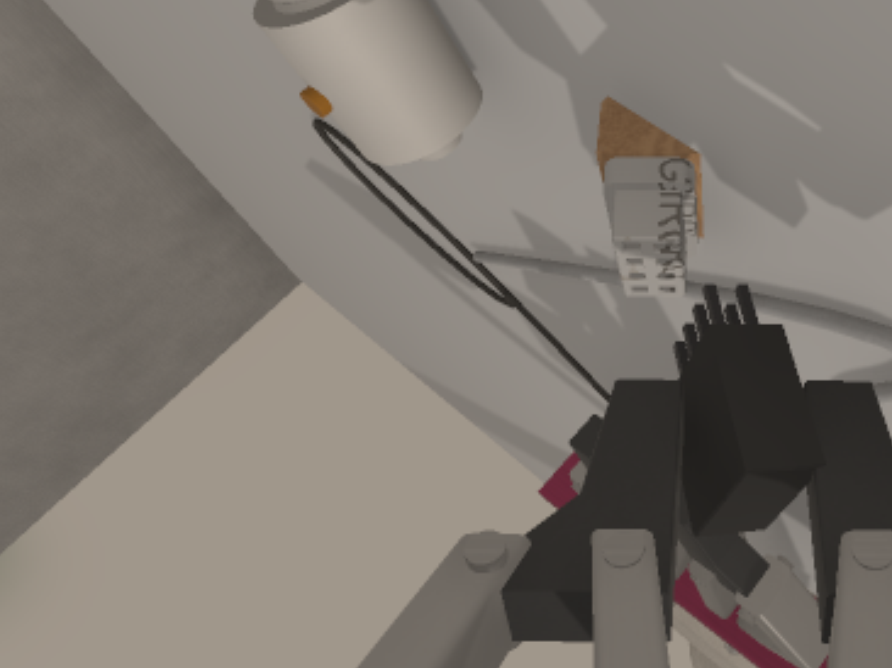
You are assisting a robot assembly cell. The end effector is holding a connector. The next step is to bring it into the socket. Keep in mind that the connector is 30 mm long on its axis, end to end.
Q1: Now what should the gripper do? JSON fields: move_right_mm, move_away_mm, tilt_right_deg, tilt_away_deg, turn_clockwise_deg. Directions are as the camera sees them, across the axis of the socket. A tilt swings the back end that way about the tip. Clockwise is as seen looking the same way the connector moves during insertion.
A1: {"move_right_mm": -9.6, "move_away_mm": 12.0, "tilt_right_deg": -13, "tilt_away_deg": 8, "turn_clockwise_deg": -20}
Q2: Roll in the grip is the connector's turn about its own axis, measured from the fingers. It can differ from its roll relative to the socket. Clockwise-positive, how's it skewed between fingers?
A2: +19.0°
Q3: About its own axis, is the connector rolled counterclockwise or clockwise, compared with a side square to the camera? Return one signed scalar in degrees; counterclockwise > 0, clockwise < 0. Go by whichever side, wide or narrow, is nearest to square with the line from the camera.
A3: -25.9
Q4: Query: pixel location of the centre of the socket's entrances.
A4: (650, 270)
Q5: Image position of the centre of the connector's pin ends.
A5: (708, 316)
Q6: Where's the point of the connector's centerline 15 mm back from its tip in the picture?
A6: (731, 404)
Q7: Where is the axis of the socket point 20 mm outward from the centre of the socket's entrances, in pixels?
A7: (644, 380)
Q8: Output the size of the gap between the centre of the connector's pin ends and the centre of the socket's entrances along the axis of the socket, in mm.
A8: 14.0 mm
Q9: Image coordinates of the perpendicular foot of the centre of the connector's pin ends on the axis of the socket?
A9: (646, 345)
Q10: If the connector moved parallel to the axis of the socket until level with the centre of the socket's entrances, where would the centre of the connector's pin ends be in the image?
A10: (710, 236)
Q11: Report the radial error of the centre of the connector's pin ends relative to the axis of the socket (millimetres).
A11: 15.4 mm
